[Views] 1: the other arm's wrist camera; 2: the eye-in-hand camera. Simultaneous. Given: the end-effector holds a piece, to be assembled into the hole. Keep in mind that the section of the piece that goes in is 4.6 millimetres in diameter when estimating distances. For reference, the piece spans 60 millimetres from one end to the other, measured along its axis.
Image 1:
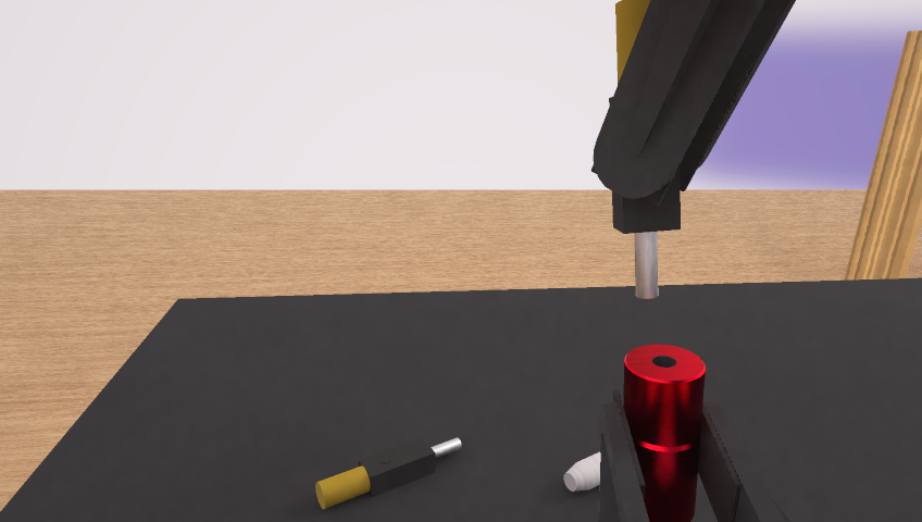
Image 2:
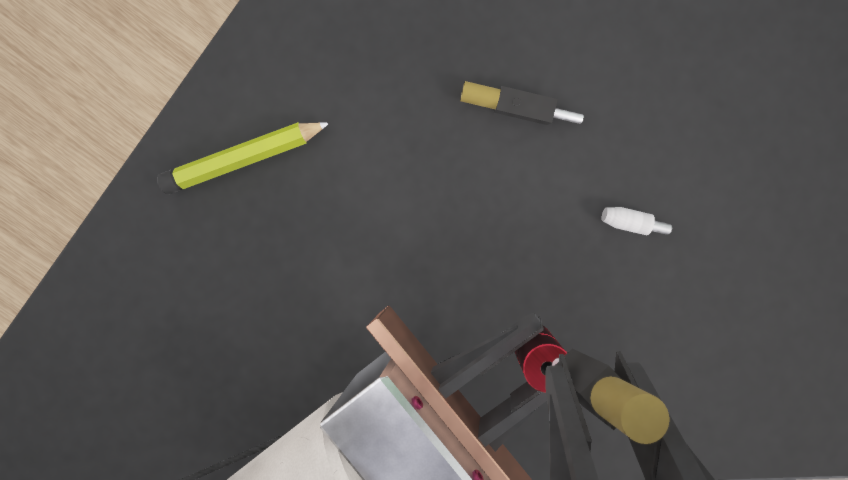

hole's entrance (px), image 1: x=664, y=361
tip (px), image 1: x=646, y=296
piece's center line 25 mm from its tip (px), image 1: x=644, y=179
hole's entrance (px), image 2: x=548, y=368
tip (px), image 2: x=559, y=365
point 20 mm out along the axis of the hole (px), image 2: x=559, y=387
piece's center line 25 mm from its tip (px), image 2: x=586, y=382
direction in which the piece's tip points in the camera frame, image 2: [-0.03, 0.06, 1.00]
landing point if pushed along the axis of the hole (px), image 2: x=551, y=354
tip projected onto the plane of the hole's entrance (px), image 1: x=644, y=353
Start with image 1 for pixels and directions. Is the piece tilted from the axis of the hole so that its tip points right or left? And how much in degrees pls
3° right
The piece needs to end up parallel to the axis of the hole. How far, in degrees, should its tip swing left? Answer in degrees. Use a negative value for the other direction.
3
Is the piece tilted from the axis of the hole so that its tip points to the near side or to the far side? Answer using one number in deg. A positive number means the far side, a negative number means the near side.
-7
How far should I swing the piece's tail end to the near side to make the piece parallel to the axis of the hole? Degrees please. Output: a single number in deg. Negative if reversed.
7
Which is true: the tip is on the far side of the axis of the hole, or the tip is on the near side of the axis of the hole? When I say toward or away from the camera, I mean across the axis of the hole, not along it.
far side
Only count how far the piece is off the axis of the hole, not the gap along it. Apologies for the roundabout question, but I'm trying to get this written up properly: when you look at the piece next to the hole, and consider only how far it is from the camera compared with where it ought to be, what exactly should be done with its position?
Move it closer to the camera
